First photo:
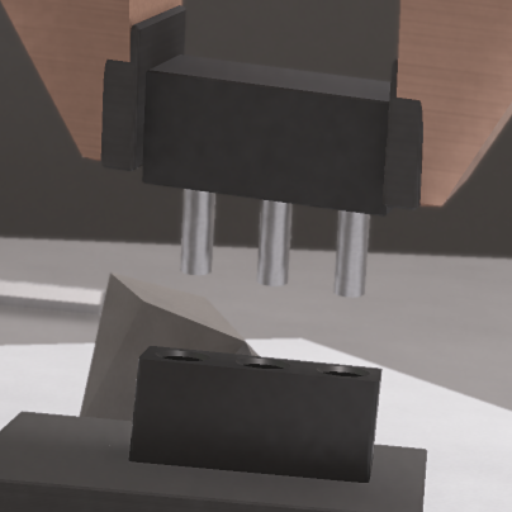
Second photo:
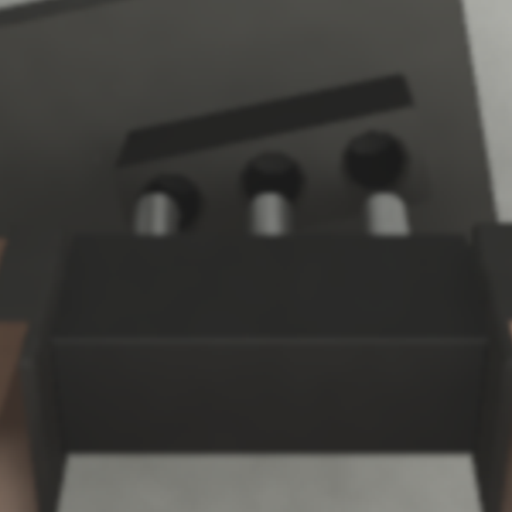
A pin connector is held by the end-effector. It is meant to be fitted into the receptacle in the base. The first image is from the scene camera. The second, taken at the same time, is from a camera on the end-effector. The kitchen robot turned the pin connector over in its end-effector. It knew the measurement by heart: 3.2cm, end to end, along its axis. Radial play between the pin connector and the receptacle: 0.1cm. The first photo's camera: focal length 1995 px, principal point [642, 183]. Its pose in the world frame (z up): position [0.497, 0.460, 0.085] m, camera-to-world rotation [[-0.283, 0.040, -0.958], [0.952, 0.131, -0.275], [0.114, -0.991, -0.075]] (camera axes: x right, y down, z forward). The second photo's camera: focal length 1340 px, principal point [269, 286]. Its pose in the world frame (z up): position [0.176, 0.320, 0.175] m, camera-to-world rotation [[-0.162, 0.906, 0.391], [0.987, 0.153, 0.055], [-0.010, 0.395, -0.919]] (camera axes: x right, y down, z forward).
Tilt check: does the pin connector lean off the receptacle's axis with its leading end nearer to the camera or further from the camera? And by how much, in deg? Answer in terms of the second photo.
11° nearer

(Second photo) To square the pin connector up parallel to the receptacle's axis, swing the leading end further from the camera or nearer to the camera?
Further

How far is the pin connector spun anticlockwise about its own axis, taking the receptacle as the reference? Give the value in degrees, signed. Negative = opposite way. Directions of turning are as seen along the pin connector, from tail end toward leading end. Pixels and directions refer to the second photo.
-12

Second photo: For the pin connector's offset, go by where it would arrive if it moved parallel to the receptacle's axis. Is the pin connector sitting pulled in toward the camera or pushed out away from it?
Pulled in toward the camera, 1 mm.

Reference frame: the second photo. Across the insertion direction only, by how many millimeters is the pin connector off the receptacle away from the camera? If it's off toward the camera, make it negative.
-1 mm

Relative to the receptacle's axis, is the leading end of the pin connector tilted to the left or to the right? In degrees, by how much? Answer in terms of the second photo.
1° left
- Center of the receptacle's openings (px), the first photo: [263, 363]
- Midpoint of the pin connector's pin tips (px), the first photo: [272, 281]
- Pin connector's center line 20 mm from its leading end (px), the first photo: [279, 153]
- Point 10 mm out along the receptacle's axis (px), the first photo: [269, 298]
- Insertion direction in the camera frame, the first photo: [-0.11, 0.99, 0.07]
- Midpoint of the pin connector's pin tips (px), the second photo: [269, 213]
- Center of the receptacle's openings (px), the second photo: [272, 185]
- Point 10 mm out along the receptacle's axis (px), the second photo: [272, 215]
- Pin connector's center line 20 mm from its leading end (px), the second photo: [269, 322]
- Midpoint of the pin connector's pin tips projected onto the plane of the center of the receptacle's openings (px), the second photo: [270, 176]
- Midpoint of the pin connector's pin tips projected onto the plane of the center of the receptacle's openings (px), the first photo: [264, 362]
